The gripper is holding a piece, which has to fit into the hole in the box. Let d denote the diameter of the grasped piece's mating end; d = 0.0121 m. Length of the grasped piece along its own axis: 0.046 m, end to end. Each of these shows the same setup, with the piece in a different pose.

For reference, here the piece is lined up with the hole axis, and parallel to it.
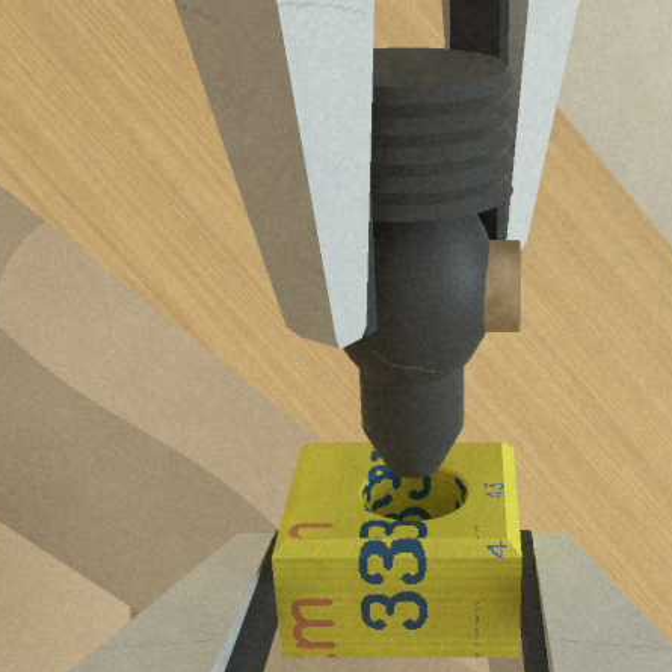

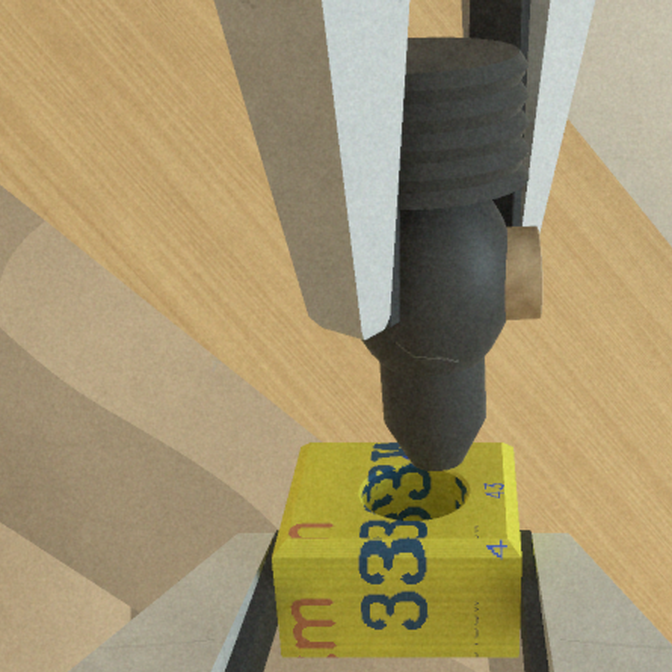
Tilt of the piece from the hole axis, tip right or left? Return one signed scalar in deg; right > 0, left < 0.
1.9
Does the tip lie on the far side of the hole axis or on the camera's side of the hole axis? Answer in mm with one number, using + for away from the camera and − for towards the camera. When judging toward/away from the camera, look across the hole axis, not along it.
-1
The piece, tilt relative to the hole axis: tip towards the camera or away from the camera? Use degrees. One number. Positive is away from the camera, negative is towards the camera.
-0.7
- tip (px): [437, 458]
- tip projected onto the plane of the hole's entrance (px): [437, 492]

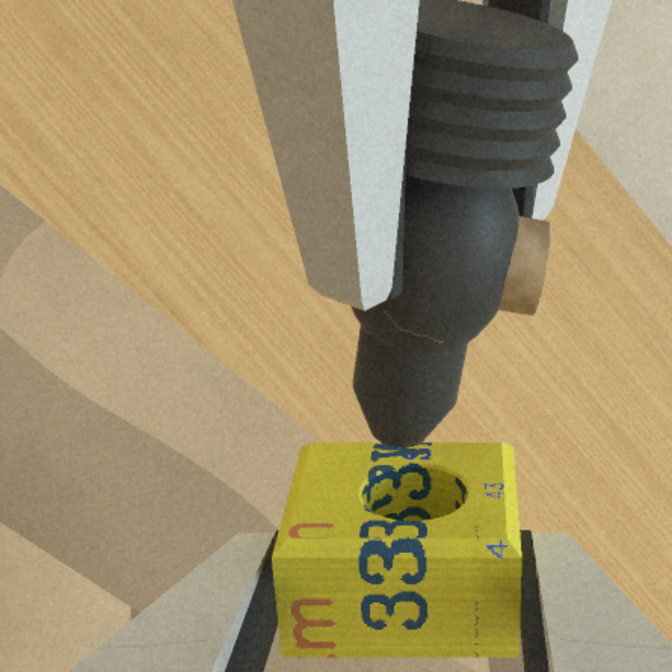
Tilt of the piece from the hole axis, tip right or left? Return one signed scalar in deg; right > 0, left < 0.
-9.8
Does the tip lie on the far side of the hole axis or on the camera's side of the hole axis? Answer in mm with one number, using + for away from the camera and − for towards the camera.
-2
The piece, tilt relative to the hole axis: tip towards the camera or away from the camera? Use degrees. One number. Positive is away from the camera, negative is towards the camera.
2.2
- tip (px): [397, 433]
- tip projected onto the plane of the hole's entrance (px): [400, 500]

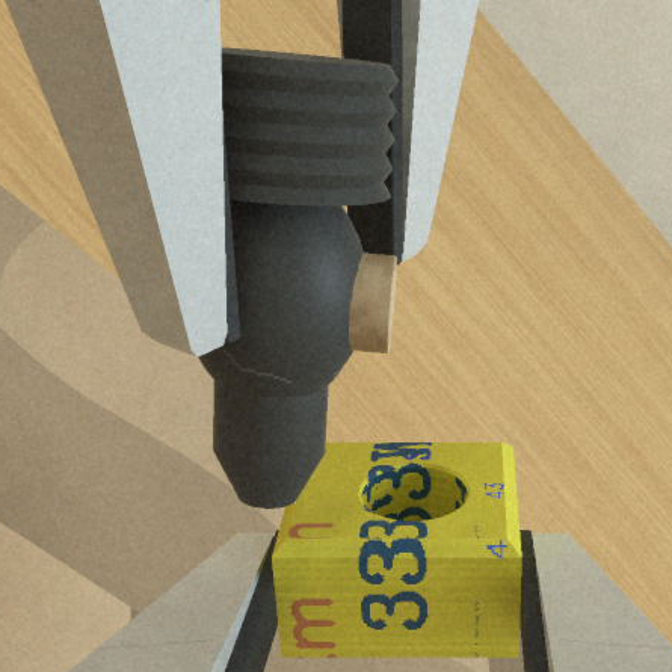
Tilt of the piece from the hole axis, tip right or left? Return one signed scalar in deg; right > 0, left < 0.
-6.2
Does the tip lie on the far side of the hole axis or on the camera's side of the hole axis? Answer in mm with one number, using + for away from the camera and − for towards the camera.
-10
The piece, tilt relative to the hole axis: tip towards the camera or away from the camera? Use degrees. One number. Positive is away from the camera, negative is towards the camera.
-8.4
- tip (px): [267, 497]
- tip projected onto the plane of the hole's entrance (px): [272, 544]

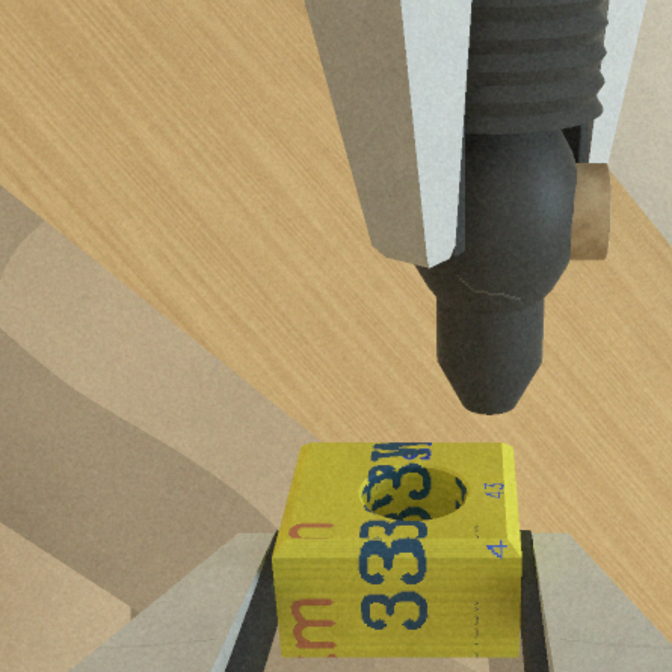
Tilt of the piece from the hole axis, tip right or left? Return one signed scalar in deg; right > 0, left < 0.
0.0
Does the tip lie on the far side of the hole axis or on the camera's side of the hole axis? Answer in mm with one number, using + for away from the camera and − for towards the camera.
-1
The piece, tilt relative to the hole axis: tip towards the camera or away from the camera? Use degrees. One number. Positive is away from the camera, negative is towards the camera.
0.0
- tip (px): [489, 402]
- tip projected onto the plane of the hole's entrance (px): [488, 492]
